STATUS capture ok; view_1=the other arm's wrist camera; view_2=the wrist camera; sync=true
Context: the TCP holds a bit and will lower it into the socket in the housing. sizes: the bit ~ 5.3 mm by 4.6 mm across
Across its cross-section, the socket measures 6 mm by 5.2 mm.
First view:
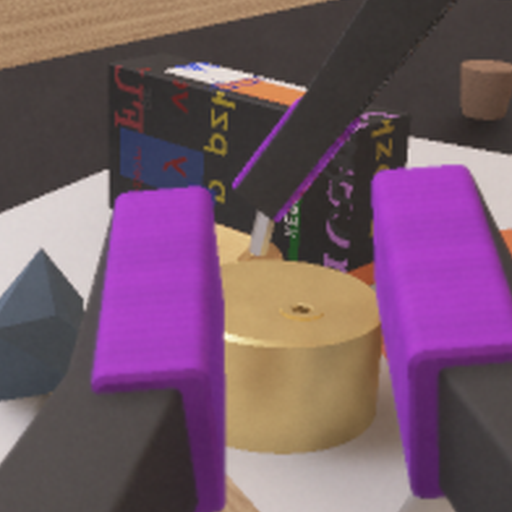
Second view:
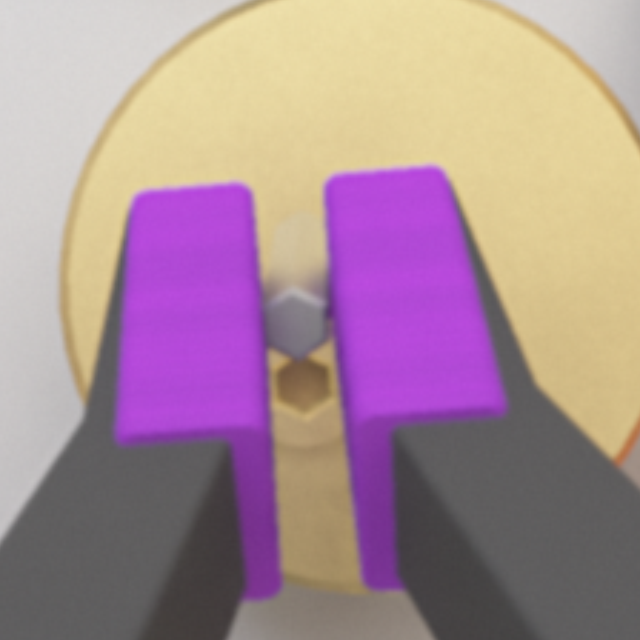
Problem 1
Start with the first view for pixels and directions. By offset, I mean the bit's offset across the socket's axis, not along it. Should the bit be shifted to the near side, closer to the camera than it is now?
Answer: Yes
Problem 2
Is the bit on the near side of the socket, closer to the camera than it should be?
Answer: No
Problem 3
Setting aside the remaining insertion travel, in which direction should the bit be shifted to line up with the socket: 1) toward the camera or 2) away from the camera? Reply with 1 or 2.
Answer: 1
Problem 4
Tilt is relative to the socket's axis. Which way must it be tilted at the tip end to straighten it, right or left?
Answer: right
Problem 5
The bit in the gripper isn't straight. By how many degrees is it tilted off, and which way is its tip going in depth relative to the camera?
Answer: 6°, tip away from the camera
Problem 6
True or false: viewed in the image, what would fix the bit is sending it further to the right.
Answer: True
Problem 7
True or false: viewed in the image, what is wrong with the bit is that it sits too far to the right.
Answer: False
